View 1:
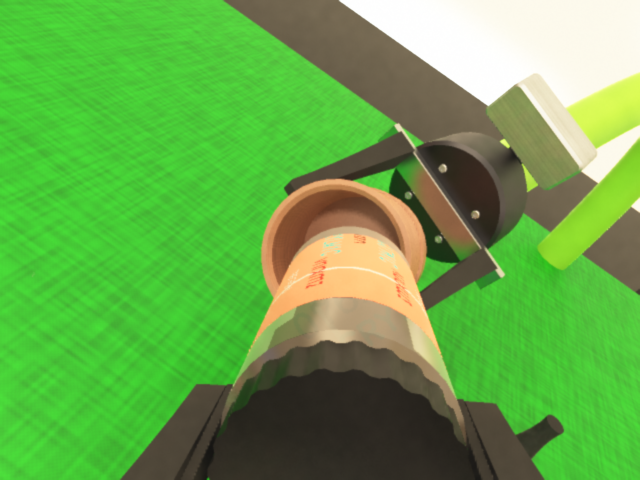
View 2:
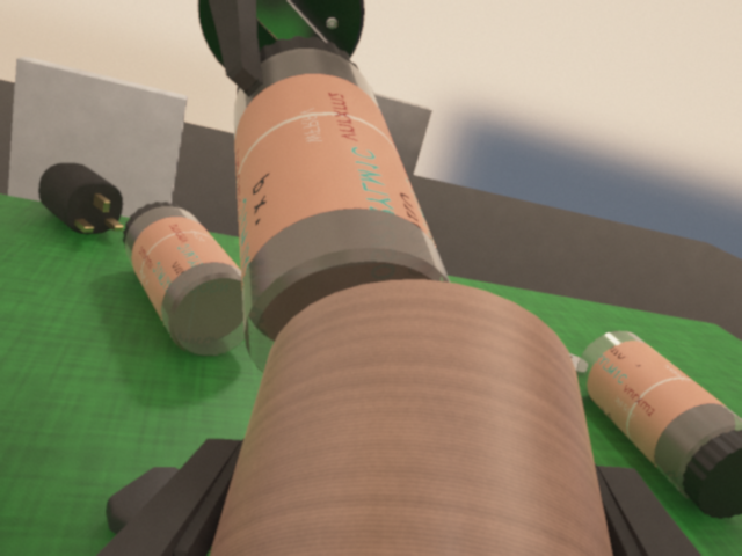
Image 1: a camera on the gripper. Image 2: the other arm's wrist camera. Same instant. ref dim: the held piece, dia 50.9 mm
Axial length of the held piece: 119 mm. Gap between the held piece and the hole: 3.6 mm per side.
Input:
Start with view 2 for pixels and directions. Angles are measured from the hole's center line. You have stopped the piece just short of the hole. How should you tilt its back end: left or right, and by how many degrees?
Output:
Right, 16°
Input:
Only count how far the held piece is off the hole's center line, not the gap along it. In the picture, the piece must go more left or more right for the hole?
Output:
More right
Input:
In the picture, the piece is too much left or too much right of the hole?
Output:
Too much left
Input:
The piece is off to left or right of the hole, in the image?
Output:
Left
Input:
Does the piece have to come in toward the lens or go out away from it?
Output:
out
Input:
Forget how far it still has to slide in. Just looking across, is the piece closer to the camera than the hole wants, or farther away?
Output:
closer
